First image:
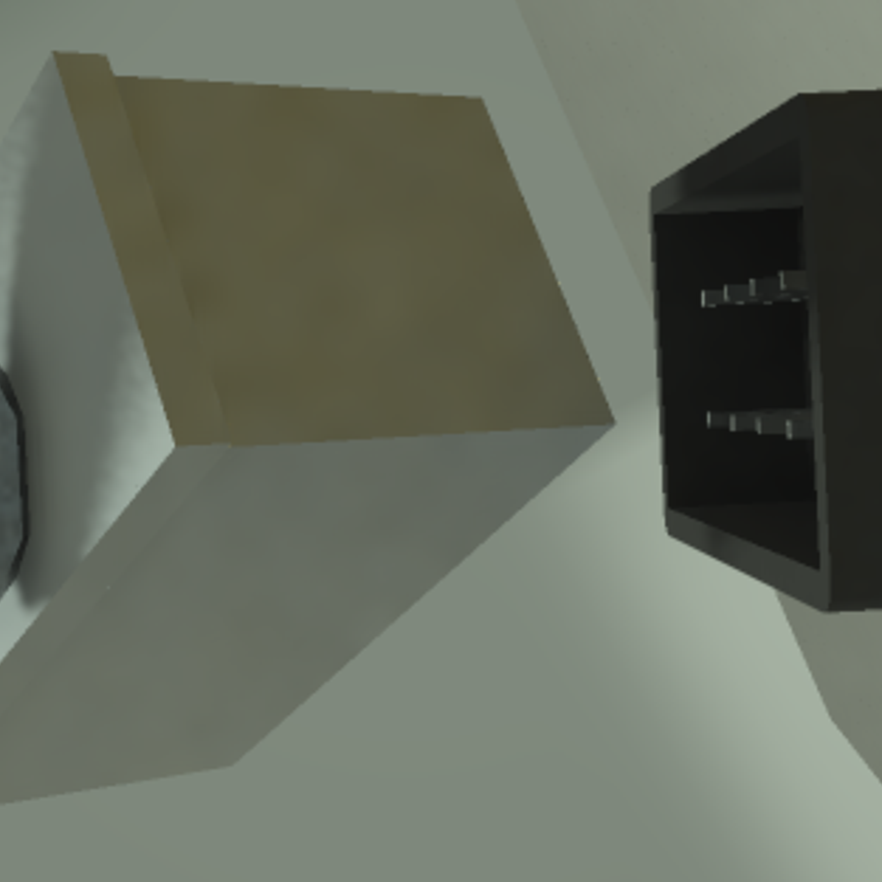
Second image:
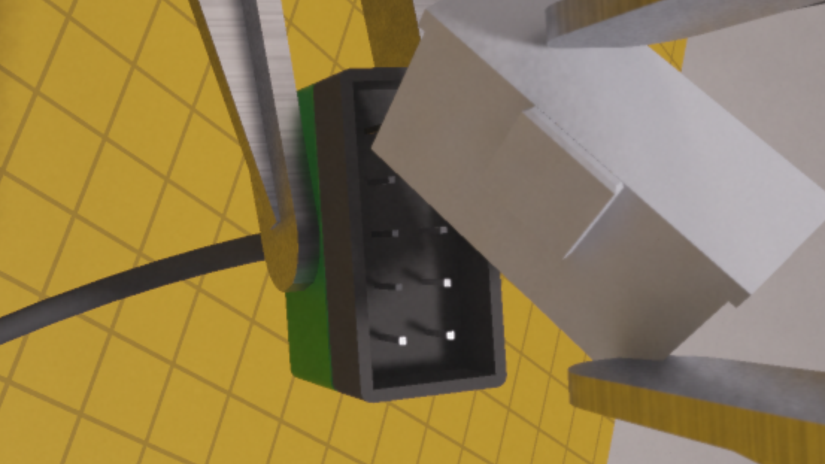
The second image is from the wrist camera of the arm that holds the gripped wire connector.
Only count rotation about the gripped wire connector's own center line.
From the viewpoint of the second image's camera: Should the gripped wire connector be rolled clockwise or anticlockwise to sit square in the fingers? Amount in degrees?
Clockwise, 30°

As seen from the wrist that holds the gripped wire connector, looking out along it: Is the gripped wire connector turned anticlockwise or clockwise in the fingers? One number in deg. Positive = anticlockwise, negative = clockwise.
30

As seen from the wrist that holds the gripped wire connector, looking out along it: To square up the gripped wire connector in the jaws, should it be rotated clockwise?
Yes

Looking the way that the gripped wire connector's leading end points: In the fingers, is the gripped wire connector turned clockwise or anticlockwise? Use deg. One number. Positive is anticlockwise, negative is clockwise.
30
